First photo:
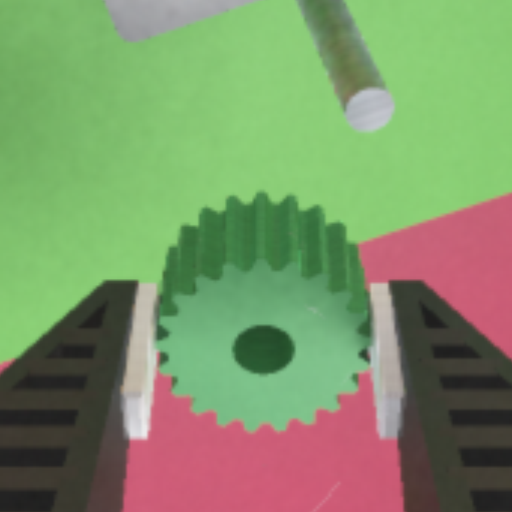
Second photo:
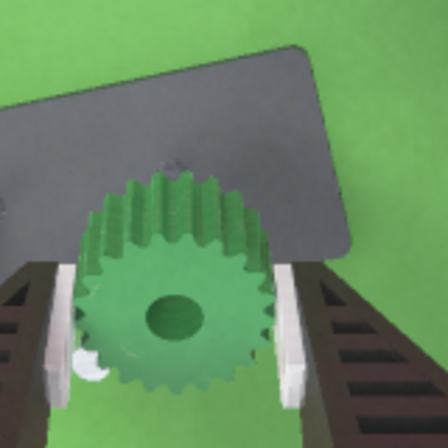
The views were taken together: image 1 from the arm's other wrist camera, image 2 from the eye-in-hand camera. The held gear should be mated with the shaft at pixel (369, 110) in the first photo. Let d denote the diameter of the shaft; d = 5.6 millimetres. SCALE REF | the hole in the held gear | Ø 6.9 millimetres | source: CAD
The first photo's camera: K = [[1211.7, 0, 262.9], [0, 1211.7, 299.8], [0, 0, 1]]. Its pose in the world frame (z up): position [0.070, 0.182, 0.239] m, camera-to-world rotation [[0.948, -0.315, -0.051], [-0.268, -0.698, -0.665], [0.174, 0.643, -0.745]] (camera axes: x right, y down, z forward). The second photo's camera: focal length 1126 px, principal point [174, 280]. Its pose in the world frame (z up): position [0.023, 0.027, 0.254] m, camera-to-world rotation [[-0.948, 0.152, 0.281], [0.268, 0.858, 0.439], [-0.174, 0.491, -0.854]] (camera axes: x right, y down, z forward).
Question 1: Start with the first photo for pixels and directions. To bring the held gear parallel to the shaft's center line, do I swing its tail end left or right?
Right
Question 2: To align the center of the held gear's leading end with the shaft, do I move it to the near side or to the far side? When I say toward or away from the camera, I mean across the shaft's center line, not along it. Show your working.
The first photo: leading end at [263, 278], shaft at [369, 110]
The second photo: leading end at [174, 252], shaft at [90, 363]
Let g be the gap along the axis, d the offset away from the first photo's camera, and s the offset to the right in the first photo
s ≈ -18.1 mm
In the first photo it looks 12.7 mm out along the axis: 0.58 g + 0.81 d + 0.09 s = 12.7
In the second photo it looks -17.4 mm out along the axis: 0.6 g - 0.63 d + 0.5 s = -17.4
Solving: g = 2.7 mm, d = 15.8 mm
=> Near side
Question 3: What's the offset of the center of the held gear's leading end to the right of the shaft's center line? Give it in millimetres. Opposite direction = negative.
-18.1
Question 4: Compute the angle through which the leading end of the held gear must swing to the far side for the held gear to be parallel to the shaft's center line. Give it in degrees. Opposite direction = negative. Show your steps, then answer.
Leading end at [263, 278]
10 mm back along its center line: [263, 328]
If it were straight, that would be at [278, 333]
The difference has a component of 9.2 px to the near side
At about 6.44 px/mm, that's 9.2 / 6.44 = 1.4 mm
Its tail end leans asin(1.4 / 10) = 8° that way, so its leading end points to the far side
=> -8
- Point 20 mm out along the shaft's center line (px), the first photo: [418, 216]
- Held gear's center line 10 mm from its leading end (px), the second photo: [174, 297]
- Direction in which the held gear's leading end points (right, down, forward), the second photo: [0.00, -0.58, 0.82]
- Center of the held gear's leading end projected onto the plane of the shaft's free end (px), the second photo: [178, 243]
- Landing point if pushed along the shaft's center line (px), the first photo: [260, 265]
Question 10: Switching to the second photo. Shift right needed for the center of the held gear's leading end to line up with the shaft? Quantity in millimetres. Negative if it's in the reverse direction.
-4.8
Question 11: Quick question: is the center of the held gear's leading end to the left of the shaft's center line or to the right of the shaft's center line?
Right
